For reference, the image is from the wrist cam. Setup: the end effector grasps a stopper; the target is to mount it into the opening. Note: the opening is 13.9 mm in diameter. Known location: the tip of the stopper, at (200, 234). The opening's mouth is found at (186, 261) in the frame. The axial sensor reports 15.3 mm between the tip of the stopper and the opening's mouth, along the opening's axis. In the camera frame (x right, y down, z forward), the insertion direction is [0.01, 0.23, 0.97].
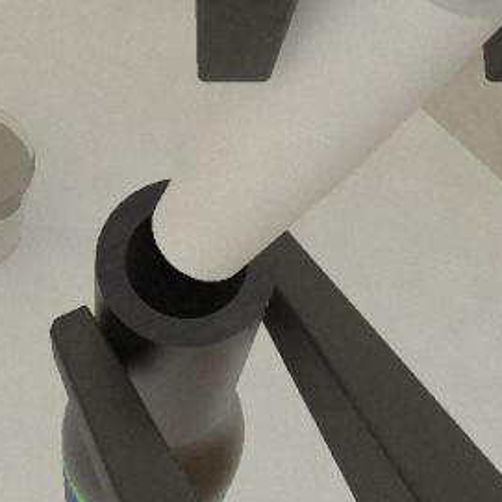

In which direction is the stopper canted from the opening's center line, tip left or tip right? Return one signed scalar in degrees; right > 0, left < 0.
-18
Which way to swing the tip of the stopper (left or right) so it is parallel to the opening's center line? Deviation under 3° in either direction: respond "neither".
Right
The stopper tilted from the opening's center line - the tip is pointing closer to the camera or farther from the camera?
Closer
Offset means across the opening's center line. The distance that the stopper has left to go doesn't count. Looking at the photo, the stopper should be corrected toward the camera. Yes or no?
No
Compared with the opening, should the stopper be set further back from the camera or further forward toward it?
Further back
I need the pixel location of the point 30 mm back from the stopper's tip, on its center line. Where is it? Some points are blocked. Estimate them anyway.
(366, 32)
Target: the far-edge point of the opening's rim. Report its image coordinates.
(197, 205)
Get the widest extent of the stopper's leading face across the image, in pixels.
105 px
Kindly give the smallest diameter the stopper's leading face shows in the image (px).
81 px
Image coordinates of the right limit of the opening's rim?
(247, 272)
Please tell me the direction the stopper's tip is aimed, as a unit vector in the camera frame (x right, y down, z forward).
[-0.33, 0.32, 0.89]
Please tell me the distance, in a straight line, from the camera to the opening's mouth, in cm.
13.7 cm
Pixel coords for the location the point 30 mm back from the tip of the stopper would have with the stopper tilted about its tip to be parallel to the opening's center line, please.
(238, 56)
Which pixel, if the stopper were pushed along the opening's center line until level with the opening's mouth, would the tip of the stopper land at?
(188, 294)
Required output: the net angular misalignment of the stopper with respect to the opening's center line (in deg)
21°
